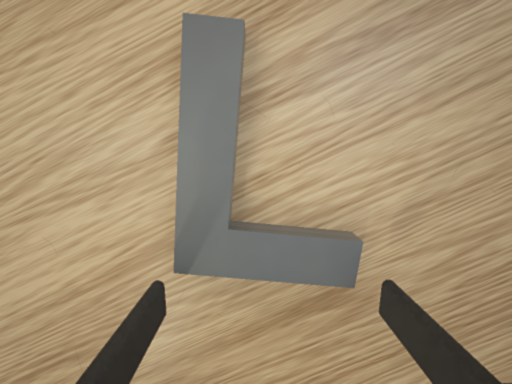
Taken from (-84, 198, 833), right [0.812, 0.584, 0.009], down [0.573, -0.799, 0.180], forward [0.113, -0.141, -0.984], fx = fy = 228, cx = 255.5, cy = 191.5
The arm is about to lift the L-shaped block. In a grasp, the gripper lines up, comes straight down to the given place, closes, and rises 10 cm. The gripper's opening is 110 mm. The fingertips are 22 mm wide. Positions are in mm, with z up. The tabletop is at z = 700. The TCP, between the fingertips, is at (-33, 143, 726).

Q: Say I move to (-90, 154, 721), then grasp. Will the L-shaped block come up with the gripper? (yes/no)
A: no

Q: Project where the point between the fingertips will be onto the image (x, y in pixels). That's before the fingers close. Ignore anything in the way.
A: (193, 215)

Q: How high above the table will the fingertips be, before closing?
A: 21 mm
